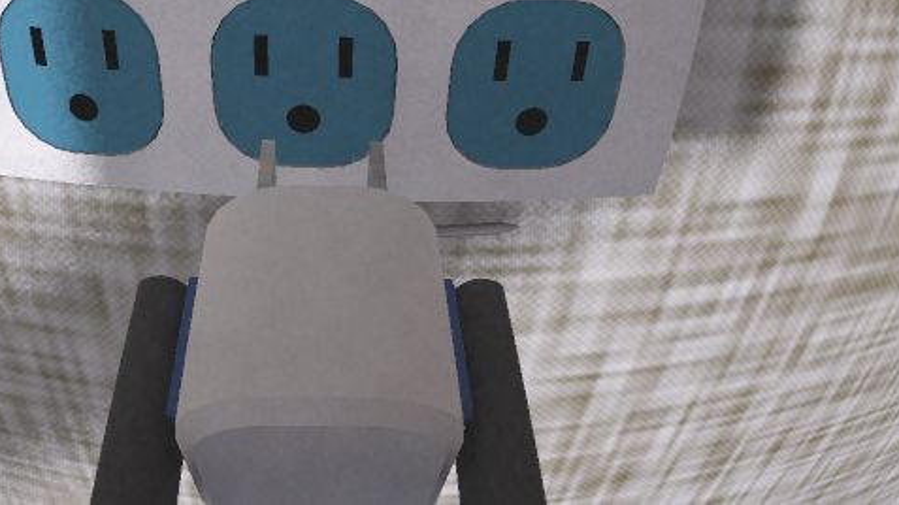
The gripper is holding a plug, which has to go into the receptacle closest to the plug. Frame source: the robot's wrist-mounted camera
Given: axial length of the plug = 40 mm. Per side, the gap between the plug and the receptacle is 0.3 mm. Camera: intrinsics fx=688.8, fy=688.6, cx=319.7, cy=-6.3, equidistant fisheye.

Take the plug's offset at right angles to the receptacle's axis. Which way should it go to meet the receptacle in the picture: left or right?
Left
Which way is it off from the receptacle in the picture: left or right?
Right
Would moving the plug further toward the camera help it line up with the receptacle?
Yes
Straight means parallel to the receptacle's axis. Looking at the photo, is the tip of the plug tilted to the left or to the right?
To the left.
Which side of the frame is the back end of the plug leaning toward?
Right
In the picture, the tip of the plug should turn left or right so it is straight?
right
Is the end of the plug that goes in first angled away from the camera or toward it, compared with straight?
toward
